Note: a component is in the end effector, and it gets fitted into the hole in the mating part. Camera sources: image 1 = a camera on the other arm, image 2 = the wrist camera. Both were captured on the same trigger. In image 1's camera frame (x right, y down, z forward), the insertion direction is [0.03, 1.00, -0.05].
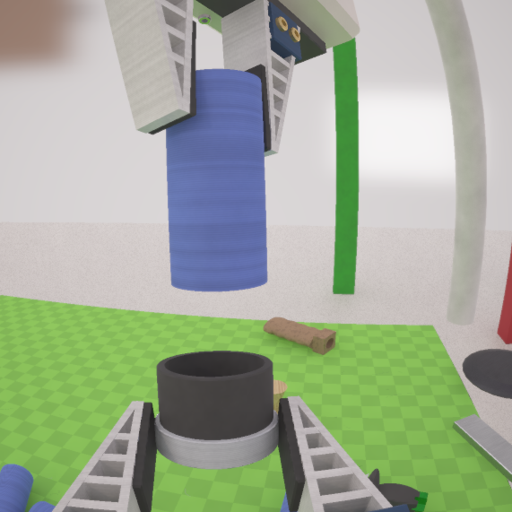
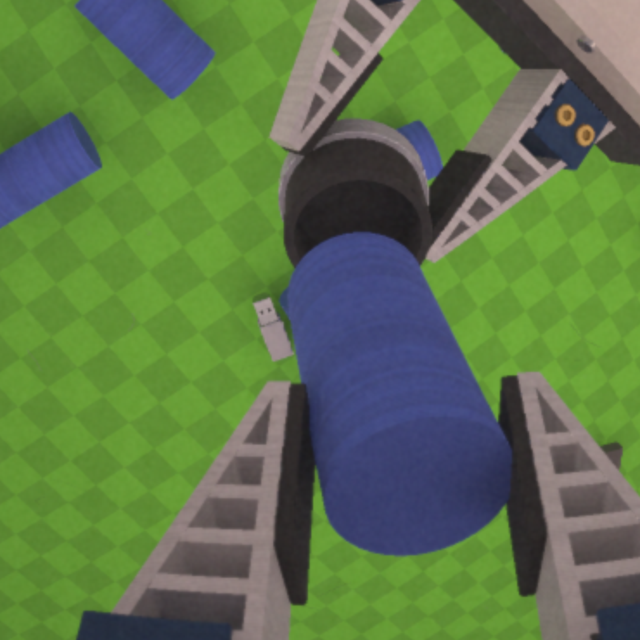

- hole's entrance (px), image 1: (214, 363)
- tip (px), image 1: (219, 281)
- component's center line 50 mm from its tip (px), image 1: (213, 97)
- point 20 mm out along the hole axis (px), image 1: (212, 291)
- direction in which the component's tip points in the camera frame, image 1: [0.03, 1.00, 0.08]
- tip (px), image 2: (356, 294)
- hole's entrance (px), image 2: (358, 237)
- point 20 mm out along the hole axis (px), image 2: (364, 290)
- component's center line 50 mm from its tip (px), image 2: (415, 472)
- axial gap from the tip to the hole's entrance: 22.5 mm
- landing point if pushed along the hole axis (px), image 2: (350, 233)
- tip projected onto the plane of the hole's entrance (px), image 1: (221, 362)
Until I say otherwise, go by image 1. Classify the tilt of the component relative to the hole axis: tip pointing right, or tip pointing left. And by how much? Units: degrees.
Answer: 0°
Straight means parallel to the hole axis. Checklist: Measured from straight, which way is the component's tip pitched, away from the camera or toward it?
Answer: The tip is pitched 8° away from the camera.
